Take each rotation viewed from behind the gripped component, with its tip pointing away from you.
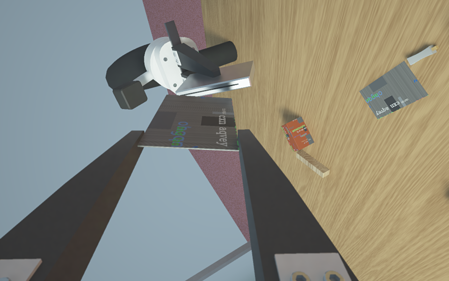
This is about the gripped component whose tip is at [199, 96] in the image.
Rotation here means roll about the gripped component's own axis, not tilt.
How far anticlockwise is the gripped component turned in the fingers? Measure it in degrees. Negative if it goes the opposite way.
-4
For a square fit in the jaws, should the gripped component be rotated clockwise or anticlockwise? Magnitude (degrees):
4° anticlockwise
